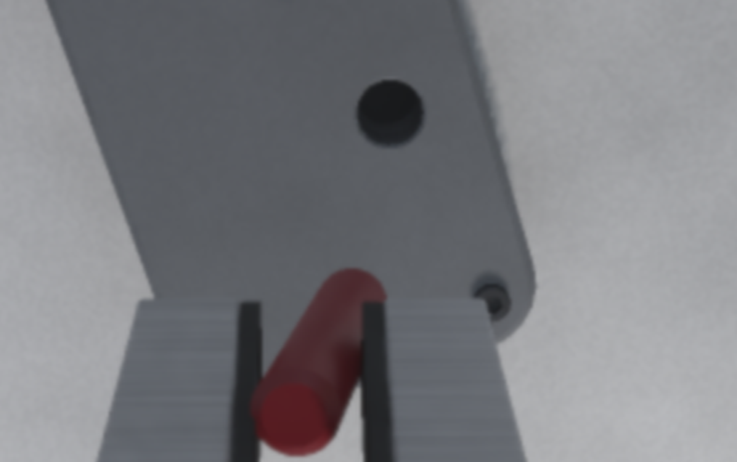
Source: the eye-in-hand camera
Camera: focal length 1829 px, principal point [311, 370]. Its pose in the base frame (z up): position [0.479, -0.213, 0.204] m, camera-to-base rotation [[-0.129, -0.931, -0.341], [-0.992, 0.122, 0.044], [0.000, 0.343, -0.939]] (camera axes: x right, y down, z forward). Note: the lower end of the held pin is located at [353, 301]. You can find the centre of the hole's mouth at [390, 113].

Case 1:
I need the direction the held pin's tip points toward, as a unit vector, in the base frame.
[-0.13, -0.11, -0.99]
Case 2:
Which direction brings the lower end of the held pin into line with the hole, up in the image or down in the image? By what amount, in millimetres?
Up, 12.1 mm
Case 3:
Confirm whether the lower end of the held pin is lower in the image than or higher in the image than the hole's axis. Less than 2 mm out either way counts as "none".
Lower
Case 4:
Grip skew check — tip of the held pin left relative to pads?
No
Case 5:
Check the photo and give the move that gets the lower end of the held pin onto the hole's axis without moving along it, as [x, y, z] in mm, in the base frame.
[11.5, -5.9, 0.0]
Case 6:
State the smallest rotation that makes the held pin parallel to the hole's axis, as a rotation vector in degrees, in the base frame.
[6, -8, 0]
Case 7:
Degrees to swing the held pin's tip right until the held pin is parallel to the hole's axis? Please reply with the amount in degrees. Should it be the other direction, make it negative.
-7.0
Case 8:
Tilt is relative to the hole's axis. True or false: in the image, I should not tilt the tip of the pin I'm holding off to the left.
False
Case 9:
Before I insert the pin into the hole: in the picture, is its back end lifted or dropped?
Lifted
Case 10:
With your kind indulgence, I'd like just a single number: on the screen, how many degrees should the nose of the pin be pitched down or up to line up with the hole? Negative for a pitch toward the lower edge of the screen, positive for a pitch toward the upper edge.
+6.6°
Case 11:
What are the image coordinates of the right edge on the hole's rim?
[423, 113]
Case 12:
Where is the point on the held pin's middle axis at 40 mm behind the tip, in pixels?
[297, 408]
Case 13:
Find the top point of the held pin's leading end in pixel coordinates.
[353, 276]
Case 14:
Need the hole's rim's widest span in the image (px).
67 px
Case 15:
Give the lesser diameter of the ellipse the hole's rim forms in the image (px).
66 px
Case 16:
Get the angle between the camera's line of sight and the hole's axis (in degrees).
12.3 deg
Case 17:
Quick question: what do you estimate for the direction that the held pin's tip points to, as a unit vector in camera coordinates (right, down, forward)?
[0.12, -0.23, 0.97]
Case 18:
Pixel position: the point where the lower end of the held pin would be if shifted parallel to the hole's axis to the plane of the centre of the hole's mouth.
[347, 225]
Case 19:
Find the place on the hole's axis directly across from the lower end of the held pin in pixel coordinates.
[401, 174]
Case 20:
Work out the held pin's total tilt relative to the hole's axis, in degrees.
9.7 deg
